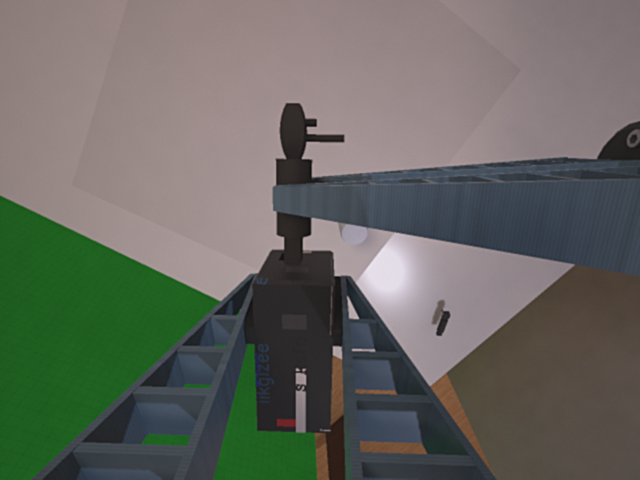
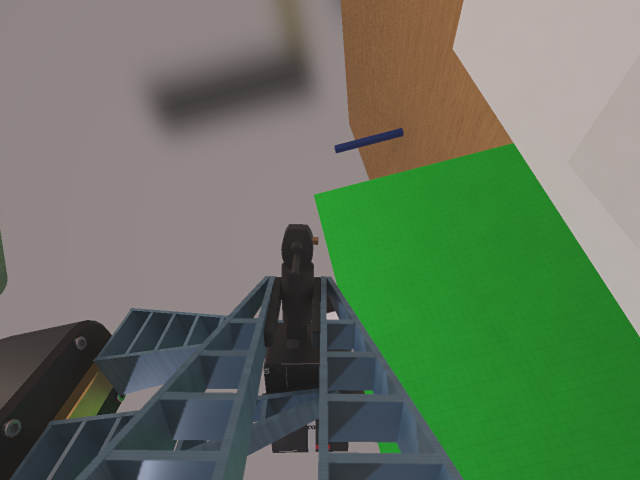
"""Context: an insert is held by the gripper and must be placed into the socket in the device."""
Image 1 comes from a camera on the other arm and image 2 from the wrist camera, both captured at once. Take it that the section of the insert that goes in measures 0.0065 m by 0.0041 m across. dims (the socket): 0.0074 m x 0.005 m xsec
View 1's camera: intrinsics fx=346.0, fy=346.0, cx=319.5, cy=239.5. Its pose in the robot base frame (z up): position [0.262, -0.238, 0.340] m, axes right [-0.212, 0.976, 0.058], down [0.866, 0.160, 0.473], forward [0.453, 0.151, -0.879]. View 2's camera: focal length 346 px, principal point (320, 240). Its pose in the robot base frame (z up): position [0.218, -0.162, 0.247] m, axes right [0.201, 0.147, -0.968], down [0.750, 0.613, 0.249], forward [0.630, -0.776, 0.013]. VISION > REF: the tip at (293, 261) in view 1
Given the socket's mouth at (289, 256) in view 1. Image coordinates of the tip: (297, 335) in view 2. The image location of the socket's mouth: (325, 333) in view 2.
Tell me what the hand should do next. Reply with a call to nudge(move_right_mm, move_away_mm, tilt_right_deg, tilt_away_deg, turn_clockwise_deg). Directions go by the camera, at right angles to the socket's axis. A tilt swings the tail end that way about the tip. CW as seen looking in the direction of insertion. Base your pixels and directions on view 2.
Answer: nudge(9.1, 2.2, -2, 0, -2)
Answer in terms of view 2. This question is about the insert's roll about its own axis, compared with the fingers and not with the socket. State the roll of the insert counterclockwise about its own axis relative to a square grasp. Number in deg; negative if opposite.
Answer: 0
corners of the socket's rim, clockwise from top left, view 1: (282, 252), (298, 253), (296, 261), (278, 260)
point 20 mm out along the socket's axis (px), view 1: (288, 186)
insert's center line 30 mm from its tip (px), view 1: (294, 142)
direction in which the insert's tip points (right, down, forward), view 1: [-0.02, 0.97, 0.23]
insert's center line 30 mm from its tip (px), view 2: (297, 254)
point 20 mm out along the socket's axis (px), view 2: (326, 283)
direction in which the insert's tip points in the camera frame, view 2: [-0.03, 0.88, 0.47]
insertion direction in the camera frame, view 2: [0.00, 0.88, 0.47]
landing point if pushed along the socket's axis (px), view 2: (297, 339)
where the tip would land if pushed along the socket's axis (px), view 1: (293, 267)
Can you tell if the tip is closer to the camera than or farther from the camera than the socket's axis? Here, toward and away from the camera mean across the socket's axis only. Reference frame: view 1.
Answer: closer
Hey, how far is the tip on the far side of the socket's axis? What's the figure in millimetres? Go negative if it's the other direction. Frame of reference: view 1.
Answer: -9
